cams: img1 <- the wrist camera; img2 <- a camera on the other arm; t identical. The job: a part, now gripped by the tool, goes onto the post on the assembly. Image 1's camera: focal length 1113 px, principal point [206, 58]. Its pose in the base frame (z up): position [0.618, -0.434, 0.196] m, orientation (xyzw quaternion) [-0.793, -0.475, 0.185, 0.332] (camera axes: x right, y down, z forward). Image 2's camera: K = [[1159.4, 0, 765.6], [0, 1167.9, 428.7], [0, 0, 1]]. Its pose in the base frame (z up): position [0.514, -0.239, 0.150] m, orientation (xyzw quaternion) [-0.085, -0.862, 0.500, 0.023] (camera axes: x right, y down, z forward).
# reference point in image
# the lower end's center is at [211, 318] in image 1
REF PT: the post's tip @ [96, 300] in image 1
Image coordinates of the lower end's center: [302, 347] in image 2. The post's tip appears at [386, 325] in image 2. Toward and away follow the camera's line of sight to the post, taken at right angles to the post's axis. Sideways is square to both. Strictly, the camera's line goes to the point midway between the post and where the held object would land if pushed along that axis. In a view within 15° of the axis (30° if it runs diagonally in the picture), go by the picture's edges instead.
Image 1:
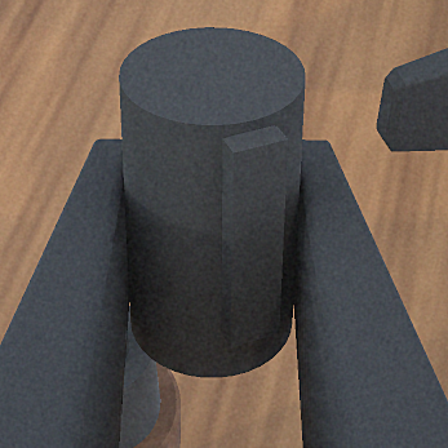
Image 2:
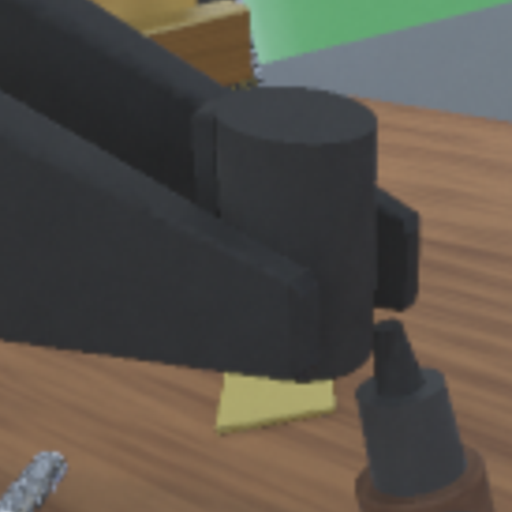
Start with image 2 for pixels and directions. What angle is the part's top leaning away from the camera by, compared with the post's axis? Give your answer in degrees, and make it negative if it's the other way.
-8.8
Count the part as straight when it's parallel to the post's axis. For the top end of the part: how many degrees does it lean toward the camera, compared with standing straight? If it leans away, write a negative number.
+8.8°
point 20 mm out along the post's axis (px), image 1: [88, 200]
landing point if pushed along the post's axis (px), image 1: [210, 329]
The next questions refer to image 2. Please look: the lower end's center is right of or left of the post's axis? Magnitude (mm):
left, 12.2 mm
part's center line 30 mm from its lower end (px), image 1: [212, 107]
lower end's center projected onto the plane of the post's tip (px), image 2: [306, 363]
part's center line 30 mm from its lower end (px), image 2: [298, 146]
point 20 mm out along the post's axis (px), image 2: [357, 197]
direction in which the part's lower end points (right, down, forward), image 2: [-0.20, 0.82, 0.54]
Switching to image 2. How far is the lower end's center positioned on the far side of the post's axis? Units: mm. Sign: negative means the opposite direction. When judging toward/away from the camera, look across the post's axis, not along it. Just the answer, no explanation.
-7.9
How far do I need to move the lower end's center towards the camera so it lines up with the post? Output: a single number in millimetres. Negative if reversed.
-7.9
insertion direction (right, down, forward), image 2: [0.05, 0.87, 0.50]
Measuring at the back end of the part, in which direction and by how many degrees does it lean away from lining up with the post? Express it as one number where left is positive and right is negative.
-11.5°
